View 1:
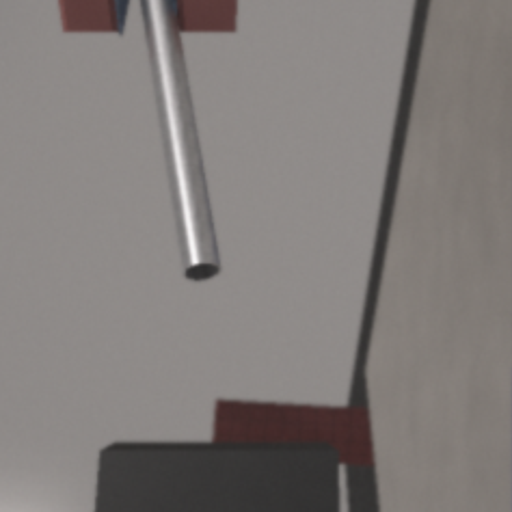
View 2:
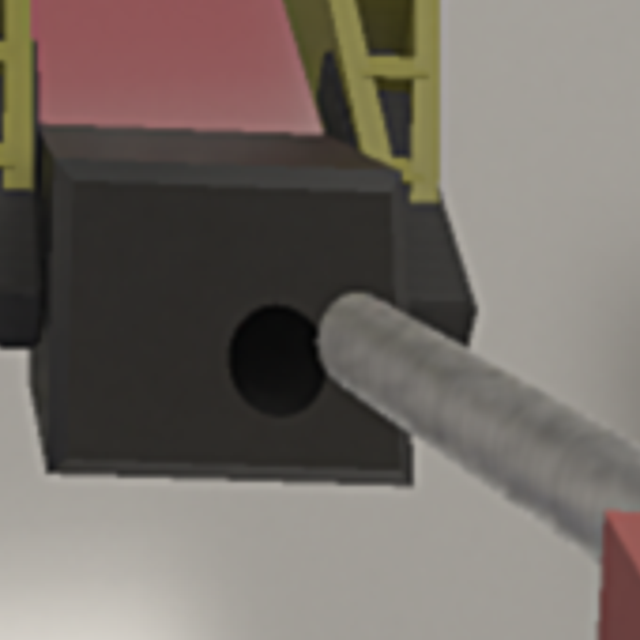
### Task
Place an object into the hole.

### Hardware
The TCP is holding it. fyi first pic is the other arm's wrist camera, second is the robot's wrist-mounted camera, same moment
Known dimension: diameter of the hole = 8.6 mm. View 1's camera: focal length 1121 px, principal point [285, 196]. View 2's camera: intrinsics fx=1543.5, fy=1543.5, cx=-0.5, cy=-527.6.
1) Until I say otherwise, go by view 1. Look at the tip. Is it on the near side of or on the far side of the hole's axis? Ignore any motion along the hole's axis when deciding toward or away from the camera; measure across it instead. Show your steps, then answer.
View 1: tip at [201, 271], hole at [198, 470]
View 2: tip at [358, 341], hole at [277, 360]
Let g be the gap along the axis, d the offset away from view 1's camera, and s the offset to the right in view 1
s ≈ -0.6 mm
In view 1 it looks 28.7 mm out along the axis: 0.96 g - 0.27 d = 28.7
In view 2 it looks 2.8 mm out along the axis: 0.28 g + 0.75 d - 0.6 s = 2.8
Solving: g = 27.9 mm, d = -7.2 mm
Answer: Near side
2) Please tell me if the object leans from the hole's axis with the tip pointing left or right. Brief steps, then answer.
Tip at [201, 271]
50 mm back along its center line: [159, 16]
If it were straight, that would be at [212, 7]
The difference has a component of 52.6 px left
At about 5.88 px/mm, that's 52.6 / 5.88 = 8.9 mm
Its back end leans asin(8.9 / 50) = 10° that way, so its tip points right
Answer: Right
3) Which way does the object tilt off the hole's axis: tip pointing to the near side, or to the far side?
Near side
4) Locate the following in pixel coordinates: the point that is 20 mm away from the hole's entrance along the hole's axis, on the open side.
[203, 339]
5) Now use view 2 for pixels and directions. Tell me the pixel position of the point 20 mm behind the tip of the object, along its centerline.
[511, 436]
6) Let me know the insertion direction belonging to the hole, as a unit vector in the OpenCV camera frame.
[-0.03, 0.30, 0.95]
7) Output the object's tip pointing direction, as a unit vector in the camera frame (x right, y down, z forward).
[-0.21, 0.26, 0.94]
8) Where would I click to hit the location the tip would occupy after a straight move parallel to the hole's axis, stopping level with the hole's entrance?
[276, 264]
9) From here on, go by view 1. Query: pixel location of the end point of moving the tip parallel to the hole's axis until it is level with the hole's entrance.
[194, 455]
